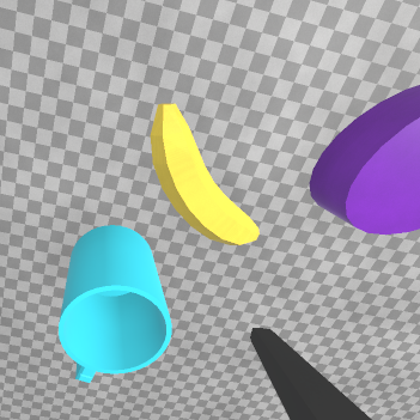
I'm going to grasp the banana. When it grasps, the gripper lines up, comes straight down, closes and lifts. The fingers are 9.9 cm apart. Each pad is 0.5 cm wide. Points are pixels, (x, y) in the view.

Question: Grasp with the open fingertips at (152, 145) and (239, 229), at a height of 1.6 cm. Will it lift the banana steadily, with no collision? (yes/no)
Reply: no
